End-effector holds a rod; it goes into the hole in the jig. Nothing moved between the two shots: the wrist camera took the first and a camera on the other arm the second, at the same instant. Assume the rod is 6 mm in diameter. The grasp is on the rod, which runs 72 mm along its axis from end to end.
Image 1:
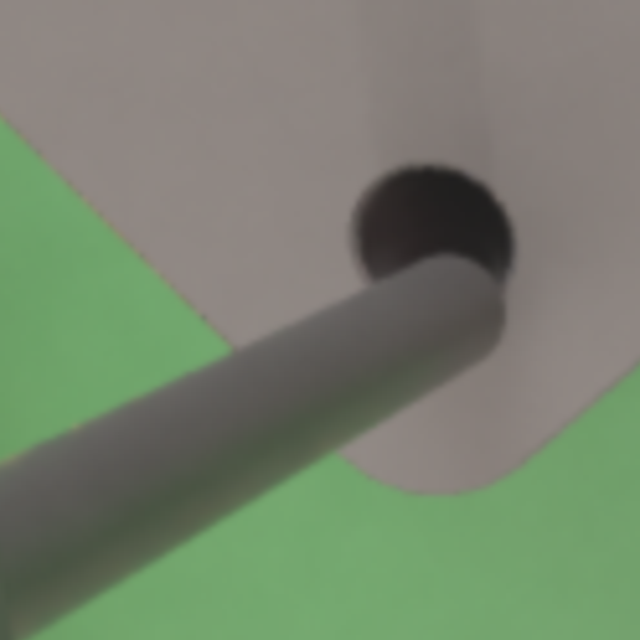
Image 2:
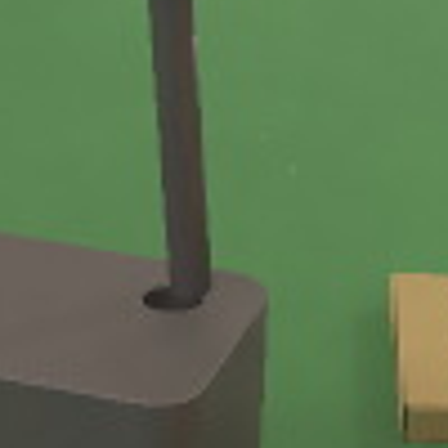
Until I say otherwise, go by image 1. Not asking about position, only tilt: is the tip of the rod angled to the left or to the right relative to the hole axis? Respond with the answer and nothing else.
Right
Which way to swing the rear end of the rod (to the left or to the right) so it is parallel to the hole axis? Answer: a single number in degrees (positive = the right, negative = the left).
3
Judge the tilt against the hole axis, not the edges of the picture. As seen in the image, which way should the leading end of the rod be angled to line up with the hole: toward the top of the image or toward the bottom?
top
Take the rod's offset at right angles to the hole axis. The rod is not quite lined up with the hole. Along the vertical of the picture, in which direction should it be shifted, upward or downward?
Upward
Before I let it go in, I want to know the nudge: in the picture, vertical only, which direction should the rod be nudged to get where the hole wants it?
Up
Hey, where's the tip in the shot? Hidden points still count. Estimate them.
(449, 313)
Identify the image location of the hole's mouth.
(433, 243)
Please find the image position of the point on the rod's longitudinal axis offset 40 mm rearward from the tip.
(46, 531)
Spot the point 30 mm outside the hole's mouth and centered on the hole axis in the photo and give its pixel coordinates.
(200, 477)
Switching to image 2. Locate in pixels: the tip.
(191, 286)
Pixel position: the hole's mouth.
(172, 298)
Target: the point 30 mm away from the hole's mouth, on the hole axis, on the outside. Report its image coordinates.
(179, 95)
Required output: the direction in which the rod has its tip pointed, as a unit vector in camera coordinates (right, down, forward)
[0.05, 0.90, 0.43]
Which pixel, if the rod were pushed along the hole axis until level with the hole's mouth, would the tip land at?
(191, 290)
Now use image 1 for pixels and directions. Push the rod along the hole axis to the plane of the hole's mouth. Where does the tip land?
(452, 309)
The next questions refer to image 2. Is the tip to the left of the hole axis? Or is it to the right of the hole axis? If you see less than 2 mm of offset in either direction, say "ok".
Right
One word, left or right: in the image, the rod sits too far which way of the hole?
right
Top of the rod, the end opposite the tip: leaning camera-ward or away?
Camera-ward
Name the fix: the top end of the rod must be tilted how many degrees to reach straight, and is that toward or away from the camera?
7 degrees away from the camera
